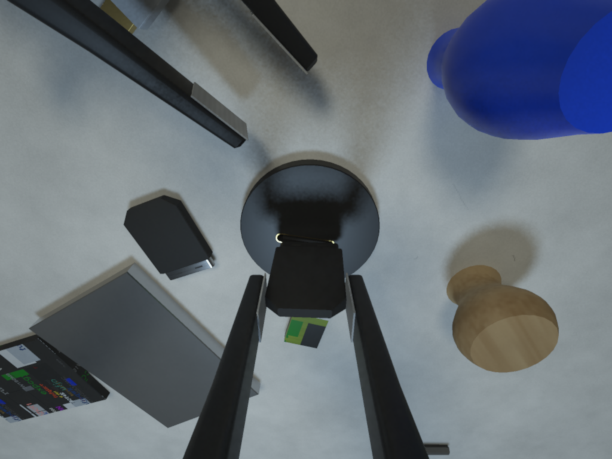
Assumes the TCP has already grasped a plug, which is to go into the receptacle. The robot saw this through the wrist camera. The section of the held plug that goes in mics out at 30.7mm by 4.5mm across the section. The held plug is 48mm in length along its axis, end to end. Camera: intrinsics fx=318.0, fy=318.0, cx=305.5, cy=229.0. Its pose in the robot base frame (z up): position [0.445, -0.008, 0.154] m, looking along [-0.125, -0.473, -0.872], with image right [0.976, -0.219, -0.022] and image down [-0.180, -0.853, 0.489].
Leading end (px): [309, 245]
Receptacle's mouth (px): [305, 241]
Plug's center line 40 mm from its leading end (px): [305, 299]
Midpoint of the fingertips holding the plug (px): [306, 286]
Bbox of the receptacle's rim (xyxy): [276, 233, 334, 249]
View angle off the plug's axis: 35°
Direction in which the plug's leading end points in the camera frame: [0.05, -0.52, 0.85]
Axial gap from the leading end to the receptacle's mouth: 4.0 mm
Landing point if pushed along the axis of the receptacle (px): [309, 241]
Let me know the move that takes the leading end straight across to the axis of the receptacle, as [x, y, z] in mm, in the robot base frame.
[-2.1, 0.5, 0.0]
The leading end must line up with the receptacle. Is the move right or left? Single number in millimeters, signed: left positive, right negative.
+2.2
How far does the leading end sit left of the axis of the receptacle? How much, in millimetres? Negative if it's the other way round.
-2.2
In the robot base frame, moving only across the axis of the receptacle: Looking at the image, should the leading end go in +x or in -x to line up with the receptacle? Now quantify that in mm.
-x, 2.1 mm
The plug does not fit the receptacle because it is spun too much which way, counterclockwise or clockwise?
counterclockwise
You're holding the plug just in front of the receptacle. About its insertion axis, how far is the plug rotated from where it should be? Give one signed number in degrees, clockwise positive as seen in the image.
-9°
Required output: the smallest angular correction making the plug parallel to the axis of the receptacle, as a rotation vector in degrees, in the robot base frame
[-2, 2, 0]
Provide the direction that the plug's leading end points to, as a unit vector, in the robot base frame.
[0.03, 0.03, -1.00]
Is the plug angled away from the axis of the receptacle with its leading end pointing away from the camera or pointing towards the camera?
Towards
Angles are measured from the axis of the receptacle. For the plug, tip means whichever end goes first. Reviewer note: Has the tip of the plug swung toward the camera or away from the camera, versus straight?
The tip has swung 2° toward the camera.
